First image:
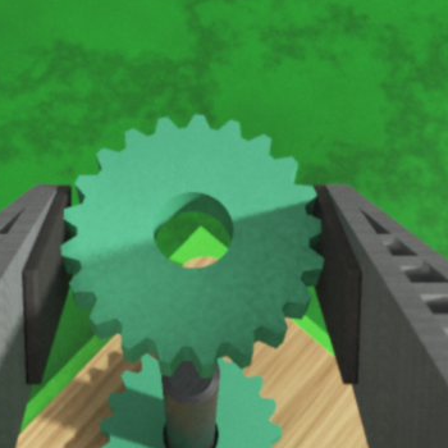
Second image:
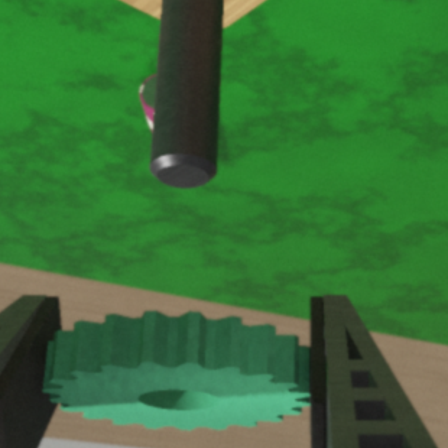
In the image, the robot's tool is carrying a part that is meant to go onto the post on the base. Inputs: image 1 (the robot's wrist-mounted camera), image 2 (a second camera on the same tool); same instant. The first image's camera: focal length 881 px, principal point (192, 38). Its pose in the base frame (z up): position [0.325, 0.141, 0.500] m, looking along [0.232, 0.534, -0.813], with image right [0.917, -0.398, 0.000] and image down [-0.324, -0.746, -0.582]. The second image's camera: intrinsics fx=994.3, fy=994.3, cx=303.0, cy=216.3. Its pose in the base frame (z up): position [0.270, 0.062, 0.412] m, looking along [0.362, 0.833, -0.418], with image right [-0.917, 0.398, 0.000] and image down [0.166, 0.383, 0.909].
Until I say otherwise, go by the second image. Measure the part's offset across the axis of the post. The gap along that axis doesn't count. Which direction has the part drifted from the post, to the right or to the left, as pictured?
It has drifted to the right.
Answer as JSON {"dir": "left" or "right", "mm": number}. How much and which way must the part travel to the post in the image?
{"dir": "left", "mm": 1.2}
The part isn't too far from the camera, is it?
Yes, it is.
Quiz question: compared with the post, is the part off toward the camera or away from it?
Away from it
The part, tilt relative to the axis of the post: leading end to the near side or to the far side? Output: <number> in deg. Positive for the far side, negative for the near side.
0
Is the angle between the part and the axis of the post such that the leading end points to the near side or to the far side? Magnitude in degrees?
0 degrees
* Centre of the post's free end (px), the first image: (190, 371)
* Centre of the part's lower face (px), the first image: (193, 247)
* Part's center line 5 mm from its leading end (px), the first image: (193, 234)
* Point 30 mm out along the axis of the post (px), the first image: (190, 315)
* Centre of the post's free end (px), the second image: (183, 176)
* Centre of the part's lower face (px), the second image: (181, 353)
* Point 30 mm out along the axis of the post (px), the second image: (172, 367)
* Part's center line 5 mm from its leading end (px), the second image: (179, 385)
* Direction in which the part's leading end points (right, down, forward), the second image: [0.00, -0.91, 0.42]
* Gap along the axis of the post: 24.1 mm
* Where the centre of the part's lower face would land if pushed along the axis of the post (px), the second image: (189, 212)
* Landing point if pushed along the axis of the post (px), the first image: (192, 299)
